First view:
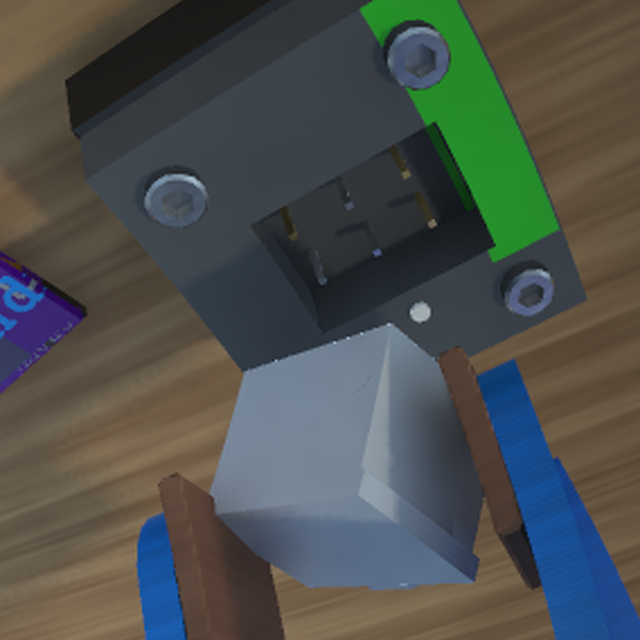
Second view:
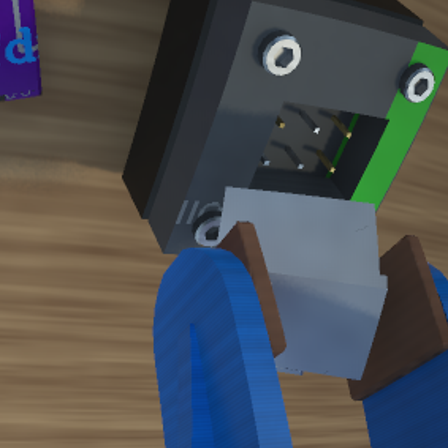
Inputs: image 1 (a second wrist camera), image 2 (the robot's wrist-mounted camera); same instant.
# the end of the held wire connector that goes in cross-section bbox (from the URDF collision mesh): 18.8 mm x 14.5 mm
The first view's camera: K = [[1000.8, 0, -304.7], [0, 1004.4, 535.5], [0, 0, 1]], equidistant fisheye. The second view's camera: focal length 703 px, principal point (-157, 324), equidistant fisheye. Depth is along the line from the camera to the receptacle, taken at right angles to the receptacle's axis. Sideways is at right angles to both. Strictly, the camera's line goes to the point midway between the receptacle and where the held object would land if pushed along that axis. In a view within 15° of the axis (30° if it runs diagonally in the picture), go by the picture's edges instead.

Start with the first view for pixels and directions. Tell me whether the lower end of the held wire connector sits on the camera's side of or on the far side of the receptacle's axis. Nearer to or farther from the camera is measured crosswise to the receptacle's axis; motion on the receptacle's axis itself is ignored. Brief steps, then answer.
The first view: leading end at (369, 388), receptacle at (378, 234)
The second view: leading end at (295, 239), receptacle at (319, 156)
Let g be the gap along the axis, d the offset away from the first view's camera, and s the offset to the right in the first view
s ≈ -5.5 mm
In the first view it looks 11.7 mm out along the axis: 0.63 g + 0.77 d + 0.04 s = 11.7
In the second view it looks 9.1 mm across the axis (down is positive): 0.91 d - 0.42 s = 9.1
Solving: g = 9.8 mm, d = 7.5 mm
=> Far side
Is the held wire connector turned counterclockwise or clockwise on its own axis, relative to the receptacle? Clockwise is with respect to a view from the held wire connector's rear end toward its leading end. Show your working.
Across its leading end, its midline runs from (313, 346) to (420, 429)
Matched to the receptacle, that would run from (336, 342) to (397, 430)
So it's rolled about 20° counterclockwise
=> Counterclockwise
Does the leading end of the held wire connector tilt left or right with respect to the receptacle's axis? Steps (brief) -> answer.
Leading end at (369, 388)
10 mm back along its center line: (344, 494)
If it were straight, that would be at (393, 478)
The difference has a component of 52.9 px left
At about 11.63 px/mm, that's 52.9 / 11.63 = 4.5 mm
Its rear end leans asin(4.5 / 10) = 27° that way, so its leading end points right
=> Right
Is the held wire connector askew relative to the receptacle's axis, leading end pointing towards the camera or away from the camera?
Towards
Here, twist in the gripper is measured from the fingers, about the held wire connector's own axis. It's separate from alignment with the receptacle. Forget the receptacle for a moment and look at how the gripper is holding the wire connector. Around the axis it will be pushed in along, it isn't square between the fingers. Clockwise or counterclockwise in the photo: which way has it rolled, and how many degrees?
counterclockwise, 22 degrees
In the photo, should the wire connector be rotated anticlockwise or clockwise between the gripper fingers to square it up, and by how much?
It should be rotated 22° clockwise between the fingers.
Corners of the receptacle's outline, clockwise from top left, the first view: (249, 225), (435, 121), (496, 246), (323, 333)
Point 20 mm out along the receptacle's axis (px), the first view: (441, 400)
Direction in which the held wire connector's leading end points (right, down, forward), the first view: [0.41, -0.91, 0.11]
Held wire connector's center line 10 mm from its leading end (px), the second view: (292, 295)
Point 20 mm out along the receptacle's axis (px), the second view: (395, 260)
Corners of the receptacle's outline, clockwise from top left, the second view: (283, 101), (389, 119), (348, 203), (245, 194)
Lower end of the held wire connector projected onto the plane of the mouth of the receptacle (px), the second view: (265, 191)
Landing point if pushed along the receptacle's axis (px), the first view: (346, 315)
